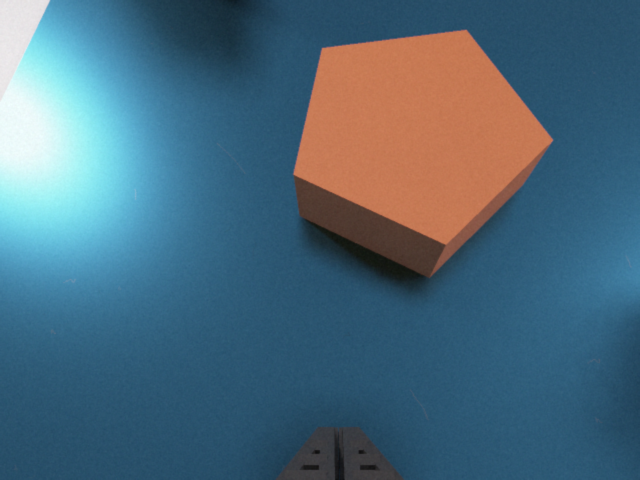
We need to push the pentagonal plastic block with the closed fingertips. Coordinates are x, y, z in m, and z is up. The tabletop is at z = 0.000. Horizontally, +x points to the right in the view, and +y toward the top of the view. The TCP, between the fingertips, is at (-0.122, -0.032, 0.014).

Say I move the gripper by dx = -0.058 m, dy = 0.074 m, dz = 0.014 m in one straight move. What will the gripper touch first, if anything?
Nothing
